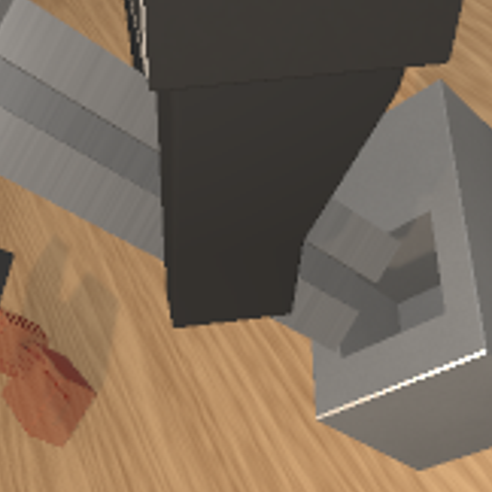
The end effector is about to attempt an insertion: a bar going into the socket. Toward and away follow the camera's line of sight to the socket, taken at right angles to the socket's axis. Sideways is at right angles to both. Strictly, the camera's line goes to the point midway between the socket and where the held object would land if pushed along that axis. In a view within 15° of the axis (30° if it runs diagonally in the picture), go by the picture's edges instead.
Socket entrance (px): [385, 285]
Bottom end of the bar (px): [335, 279]
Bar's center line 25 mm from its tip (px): [221, 212]
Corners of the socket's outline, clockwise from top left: [333, 260], [430, 210], [445, 313], [341, 358]
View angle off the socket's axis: 45°
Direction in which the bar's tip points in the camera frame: [0.77, 0.37, 0.53]
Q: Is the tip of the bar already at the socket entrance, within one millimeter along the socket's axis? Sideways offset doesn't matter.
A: No
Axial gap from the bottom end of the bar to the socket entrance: 7.8 mm
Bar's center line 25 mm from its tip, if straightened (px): [231, 211]
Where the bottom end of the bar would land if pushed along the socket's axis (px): [363, 297]
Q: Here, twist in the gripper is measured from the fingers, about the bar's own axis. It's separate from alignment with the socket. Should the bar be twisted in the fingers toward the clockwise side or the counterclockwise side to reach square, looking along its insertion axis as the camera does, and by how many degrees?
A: the clockwise side, 29 degrees
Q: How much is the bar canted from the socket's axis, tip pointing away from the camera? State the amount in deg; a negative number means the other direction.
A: -6
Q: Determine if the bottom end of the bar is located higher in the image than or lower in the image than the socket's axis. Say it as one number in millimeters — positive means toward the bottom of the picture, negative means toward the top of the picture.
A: 3.9
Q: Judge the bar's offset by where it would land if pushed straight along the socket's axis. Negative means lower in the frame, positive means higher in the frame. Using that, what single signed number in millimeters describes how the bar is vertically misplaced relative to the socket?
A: -3.9 mm
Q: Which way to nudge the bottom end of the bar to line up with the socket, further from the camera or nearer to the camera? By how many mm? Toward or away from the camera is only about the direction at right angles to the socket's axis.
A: 2.7 mm nearer
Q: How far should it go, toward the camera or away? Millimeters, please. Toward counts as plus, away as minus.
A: +2.7 mm
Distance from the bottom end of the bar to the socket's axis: 4.7 mm
